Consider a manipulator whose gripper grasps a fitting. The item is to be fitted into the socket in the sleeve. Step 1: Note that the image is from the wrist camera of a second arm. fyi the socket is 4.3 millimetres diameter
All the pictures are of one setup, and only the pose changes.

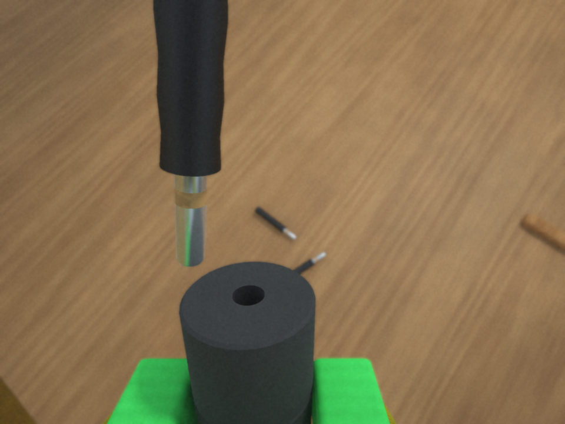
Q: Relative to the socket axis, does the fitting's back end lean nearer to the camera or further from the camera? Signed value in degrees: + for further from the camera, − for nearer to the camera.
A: -5

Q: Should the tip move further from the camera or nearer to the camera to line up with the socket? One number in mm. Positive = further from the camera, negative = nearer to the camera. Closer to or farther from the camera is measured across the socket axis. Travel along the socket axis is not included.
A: -4.7

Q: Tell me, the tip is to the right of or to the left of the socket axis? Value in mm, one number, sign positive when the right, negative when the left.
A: -7.0
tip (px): (190, 259)
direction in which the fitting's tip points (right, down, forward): [-0.13, 0.90, 0.43]
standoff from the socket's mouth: 3.6 mm

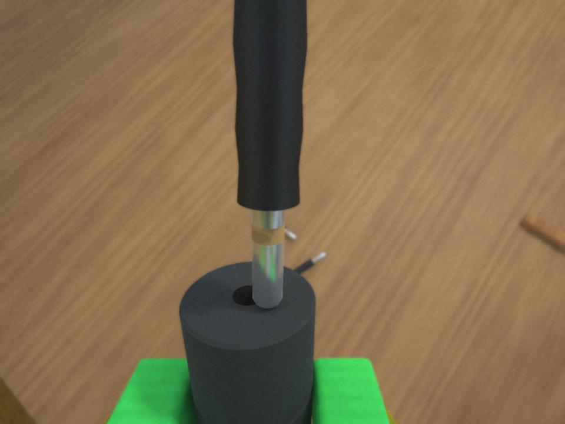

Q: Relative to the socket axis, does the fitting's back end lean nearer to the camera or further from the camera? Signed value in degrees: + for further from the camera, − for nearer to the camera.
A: 1

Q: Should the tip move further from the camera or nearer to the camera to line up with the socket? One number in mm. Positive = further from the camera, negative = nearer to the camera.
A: 2.0

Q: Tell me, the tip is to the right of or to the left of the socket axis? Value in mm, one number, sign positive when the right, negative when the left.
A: 2.4
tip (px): (267, 300)
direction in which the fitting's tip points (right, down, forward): [-0.03, 0.94, 0.35]
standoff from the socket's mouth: 0.5 mm

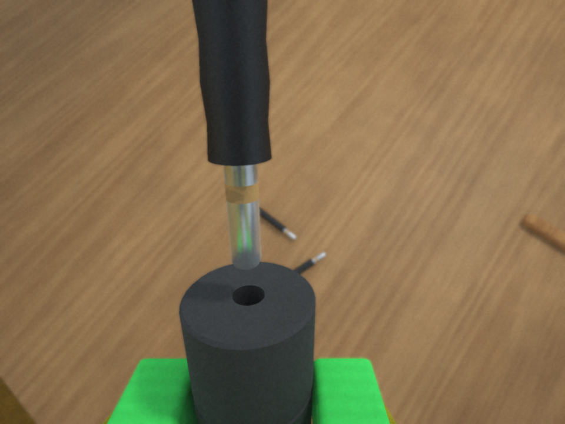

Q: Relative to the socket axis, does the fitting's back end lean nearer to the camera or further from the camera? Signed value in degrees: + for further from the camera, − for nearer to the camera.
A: 0

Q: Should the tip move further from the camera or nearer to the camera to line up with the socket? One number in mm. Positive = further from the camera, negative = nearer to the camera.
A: 0.0

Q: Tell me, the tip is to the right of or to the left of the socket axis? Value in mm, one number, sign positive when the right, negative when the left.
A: 0.0
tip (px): (246, 262)
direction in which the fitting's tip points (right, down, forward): [0.01, 0.93, 0.38]
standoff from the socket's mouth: 4.9 mm

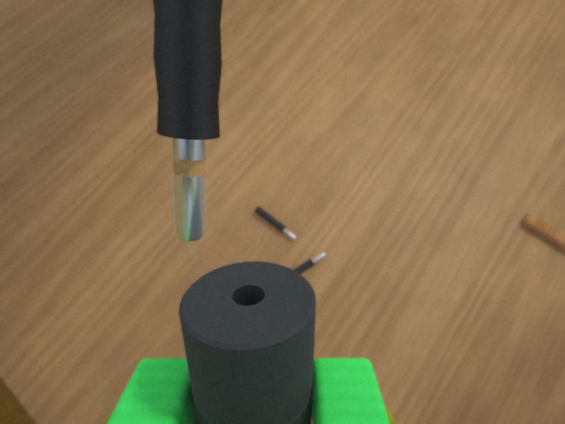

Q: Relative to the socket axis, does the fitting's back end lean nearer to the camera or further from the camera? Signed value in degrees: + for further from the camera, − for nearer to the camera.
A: -2

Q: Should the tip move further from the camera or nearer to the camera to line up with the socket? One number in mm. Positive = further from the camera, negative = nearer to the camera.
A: -4.9

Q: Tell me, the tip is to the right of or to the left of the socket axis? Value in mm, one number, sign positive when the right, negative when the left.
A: -6.7
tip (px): (190, 235)
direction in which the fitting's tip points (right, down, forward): [-0.10, 0.92, 0.38]
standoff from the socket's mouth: 7.2 mm

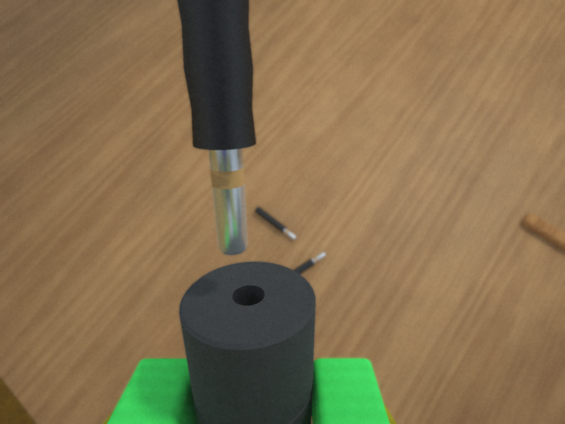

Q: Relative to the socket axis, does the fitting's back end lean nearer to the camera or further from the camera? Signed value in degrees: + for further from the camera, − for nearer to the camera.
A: 0

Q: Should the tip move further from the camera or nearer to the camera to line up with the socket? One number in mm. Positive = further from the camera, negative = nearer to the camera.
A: -1.4

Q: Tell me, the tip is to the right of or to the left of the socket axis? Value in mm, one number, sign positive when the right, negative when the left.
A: -1.5
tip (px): (233, 249)
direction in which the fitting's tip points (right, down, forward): [0.01, 0.93, 0.38]
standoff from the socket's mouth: 6.2 mm

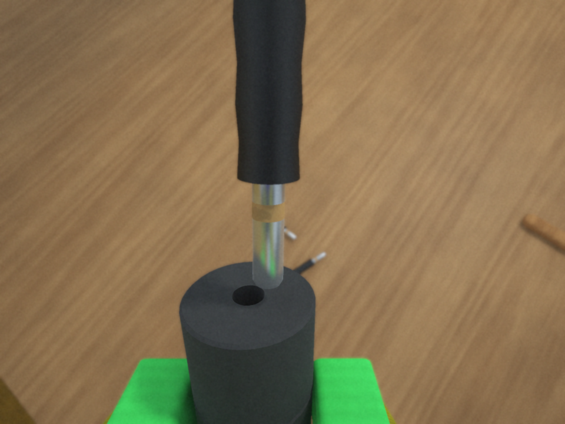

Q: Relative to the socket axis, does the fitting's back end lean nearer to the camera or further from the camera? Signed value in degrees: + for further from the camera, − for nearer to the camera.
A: 4

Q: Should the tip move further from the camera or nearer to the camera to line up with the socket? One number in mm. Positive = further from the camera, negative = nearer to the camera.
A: 1.5

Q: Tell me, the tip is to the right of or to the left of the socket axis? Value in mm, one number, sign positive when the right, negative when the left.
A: 2.5
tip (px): (267, 282)
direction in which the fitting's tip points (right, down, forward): [-0.02, 0.95, 0.32]
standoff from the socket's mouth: 2.8 mm
